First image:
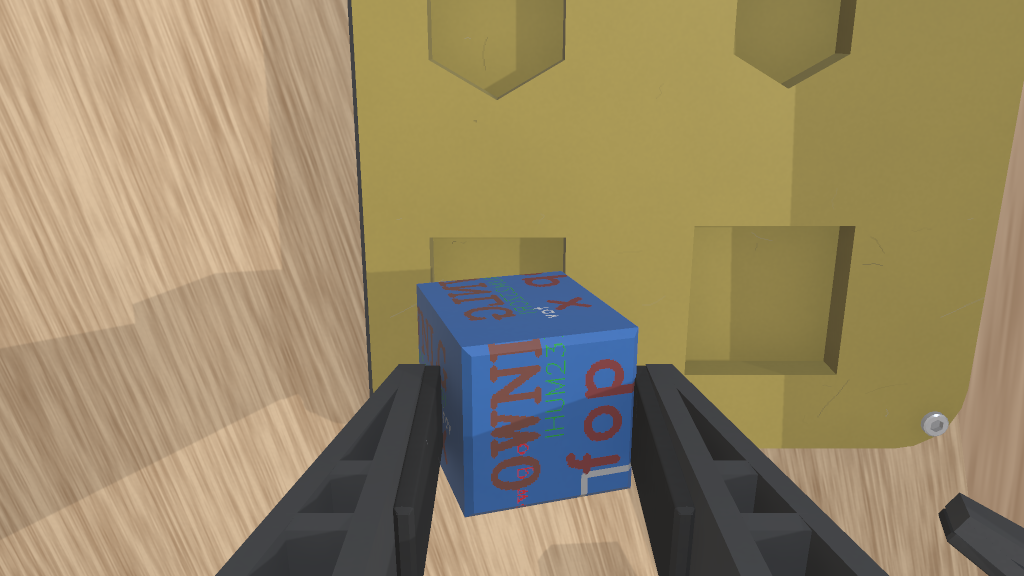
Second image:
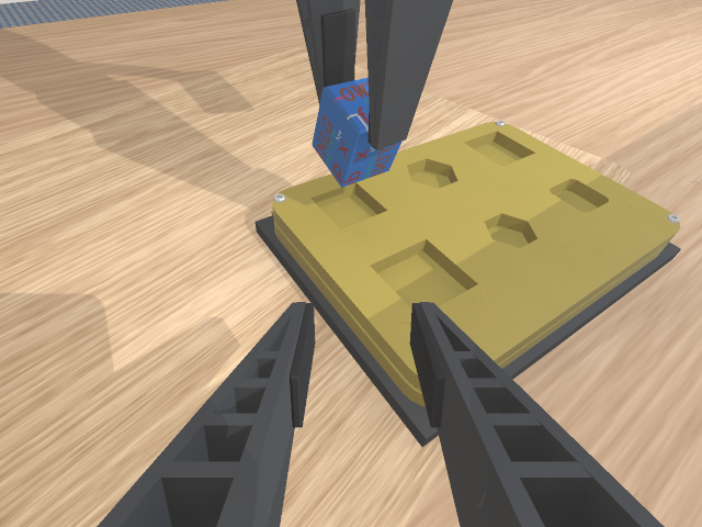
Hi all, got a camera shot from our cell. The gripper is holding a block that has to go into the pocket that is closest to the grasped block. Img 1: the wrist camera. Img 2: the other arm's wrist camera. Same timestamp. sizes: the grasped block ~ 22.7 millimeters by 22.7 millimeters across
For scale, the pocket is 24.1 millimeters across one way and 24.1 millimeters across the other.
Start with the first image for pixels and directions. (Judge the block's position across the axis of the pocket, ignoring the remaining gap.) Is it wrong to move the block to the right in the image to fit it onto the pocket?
No
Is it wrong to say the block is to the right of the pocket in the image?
Yes
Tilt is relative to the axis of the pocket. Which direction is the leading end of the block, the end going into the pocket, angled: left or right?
left
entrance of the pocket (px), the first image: (498, 302)
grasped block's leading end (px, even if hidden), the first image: (489, 345)
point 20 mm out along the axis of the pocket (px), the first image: (495, 342)
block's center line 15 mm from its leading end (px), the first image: (519, 382)
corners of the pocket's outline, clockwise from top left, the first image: (429, 237), (566, 237), (563, 364), (433, 364)
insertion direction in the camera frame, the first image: [0.00, -0.29, 0.96]
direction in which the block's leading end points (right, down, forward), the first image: [-0.30, -0.28, 0.91]
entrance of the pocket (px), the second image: (348, 204)
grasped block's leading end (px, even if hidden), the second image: (350, 159)
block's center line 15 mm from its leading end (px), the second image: (359, 131)
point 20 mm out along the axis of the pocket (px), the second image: (351, 163)
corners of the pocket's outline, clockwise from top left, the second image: (310, 198), (355, 182), (387, 210), (340, 229)
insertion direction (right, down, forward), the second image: [-0.06, 0.70, 0.71]
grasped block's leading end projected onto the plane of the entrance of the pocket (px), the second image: (347, 203)
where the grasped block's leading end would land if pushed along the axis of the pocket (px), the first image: (492, 302)
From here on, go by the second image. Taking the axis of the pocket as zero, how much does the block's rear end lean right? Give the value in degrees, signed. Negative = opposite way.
10
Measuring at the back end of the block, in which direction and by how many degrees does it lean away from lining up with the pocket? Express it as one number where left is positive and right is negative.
-10°
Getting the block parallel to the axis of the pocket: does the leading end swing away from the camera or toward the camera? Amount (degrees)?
14 degrees toward
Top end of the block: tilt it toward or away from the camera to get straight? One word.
away
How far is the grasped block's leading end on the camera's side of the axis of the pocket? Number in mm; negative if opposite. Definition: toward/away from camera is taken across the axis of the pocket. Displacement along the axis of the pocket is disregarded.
-1
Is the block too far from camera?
Yes
